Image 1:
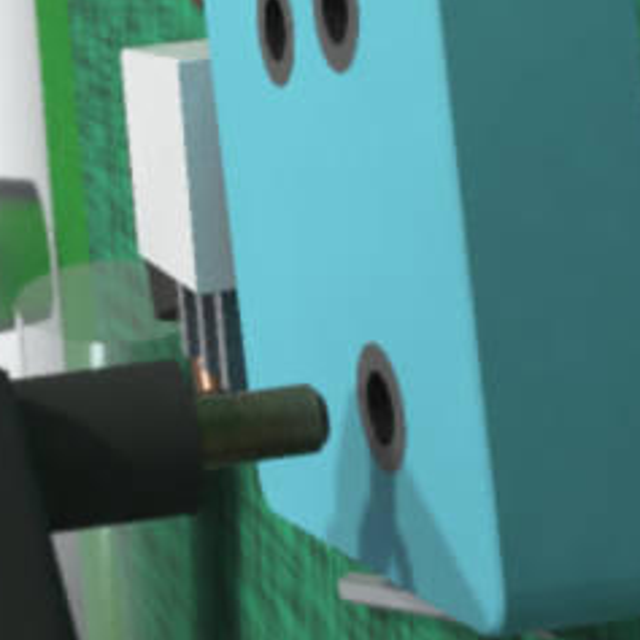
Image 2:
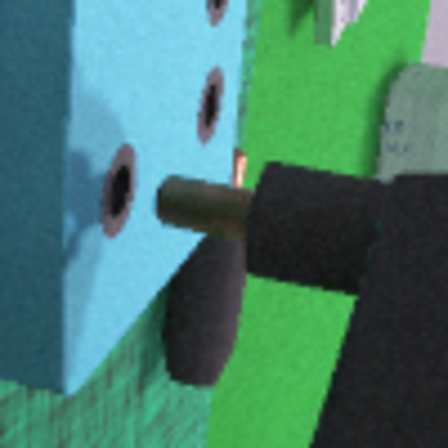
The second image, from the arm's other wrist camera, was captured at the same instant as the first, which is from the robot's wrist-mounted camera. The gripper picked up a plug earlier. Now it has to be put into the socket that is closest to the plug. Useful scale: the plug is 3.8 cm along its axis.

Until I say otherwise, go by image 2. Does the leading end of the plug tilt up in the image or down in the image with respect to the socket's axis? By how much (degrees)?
0°
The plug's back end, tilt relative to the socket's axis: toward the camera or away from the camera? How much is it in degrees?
0°
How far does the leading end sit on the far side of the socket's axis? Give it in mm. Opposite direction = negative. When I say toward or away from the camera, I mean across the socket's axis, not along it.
-0.2
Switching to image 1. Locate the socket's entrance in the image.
(380, 408)
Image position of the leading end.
(321, 417)
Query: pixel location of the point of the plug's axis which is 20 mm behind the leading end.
(67, 451)
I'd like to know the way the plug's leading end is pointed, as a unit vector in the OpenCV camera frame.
[0.99, -0.12, 0.07]
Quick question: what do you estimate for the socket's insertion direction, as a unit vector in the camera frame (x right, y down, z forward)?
[0.99, -0.12, 0.07]
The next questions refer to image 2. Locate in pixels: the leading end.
(160, 198)
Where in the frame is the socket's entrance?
(119, 191)
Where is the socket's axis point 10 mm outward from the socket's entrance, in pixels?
(209, 209)
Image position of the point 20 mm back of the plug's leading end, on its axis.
(346, 234)
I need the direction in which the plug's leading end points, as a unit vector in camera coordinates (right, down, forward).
[-0.98, -0.17, 0.13]
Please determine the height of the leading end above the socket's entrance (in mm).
4.7 mm
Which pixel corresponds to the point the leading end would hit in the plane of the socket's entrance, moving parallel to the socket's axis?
(119, 190)
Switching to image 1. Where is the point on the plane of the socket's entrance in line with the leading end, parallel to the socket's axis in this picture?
(379, 409)
